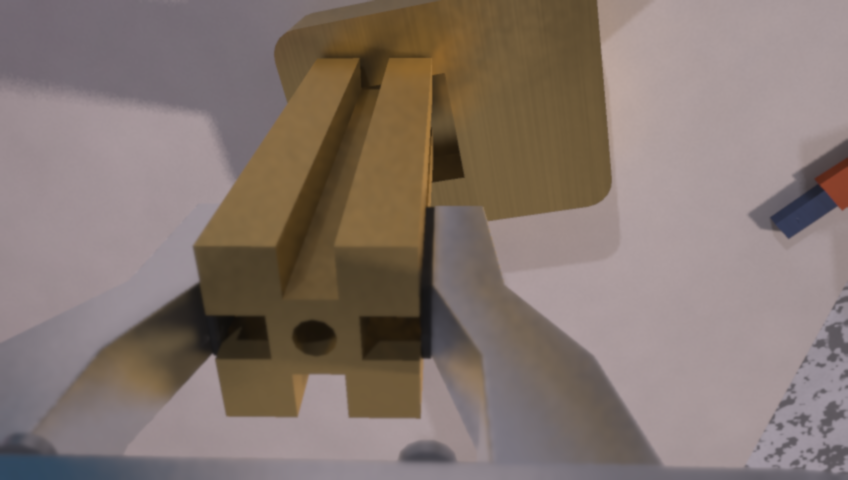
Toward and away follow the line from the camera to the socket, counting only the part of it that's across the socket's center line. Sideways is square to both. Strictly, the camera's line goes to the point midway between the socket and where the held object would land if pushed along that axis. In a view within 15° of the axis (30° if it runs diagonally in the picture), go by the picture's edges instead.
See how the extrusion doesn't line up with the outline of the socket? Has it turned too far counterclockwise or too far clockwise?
clockwise

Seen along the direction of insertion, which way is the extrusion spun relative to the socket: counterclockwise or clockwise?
It's spun clockwise.

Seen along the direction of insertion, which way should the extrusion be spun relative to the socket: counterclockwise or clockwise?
It should be spun counterclockwise.

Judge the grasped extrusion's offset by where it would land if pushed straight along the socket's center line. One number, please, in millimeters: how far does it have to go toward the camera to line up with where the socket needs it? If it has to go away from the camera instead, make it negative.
-4.4 mm

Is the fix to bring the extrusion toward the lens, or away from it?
Away from the lens, 4.4 mm.

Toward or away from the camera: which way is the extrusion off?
Toward the camera

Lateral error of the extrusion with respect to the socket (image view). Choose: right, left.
Left

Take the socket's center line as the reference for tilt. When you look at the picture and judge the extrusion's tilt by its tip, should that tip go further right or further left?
The tip should go further right.

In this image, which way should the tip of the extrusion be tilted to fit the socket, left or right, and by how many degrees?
Right, 3 degrees
